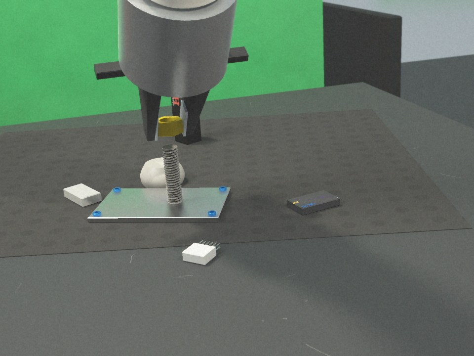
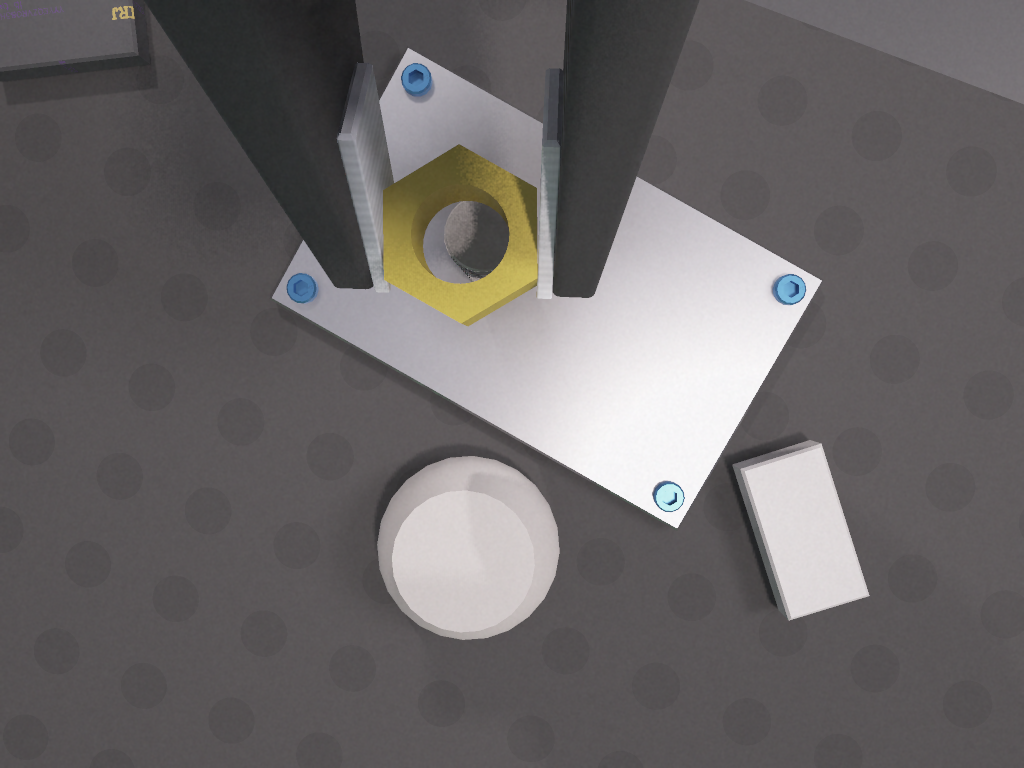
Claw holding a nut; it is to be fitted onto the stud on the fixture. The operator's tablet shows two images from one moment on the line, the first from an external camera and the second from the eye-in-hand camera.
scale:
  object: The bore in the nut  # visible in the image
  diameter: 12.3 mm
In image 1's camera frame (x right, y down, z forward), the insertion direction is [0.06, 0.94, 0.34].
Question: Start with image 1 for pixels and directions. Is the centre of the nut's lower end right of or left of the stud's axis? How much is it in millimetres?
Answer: 1 mm right
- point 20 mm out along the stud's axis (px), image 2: (470, 207)
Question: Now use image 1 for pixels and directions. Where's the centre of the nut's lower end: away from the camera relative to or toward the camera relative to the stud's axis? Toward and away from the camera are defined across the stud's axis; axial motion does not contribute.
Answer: away
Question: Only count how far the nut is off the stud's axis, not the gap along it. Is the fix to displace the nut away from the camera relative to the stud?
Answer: No
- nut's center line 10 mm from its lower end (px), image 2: (460, 234)
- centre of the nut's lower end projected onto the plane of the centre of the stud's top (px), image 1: (170, 145)
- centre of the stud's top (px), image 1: (169, 146)
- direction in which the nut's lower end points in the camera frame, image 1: [0.06, 0.94, 0.34]
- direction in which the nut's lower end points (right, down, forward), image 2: [0.03, -0.04, 1.00]
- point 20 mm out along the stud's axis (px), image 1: (167, 120)
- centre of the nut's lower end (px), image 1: (168, 132)
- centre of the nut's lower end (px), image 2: (467, 245)
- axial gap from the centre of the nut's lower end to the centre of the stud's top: 10 mm
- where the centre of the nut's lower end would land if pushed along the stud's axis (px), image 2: (473, 254)
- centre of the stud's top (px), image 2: (482, 233)
